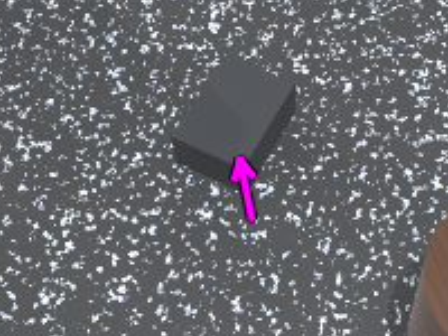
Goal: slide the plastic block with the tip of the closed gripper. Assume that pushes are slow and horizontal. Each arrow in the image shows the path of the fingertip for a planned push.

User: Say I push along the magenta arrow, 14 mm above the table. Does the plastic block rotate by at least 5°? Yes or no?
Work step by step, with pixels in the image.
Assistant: The push goes from (251, 218) to (240, 159).
In the image, it goes mostly up.
The center of mass is at (235, 123). Projected to the push's height, it's at (235, 118).
The push's line passes through the center of mass.
Pushing up, through the center of mass, slides it with almost no turn.
Answer: No
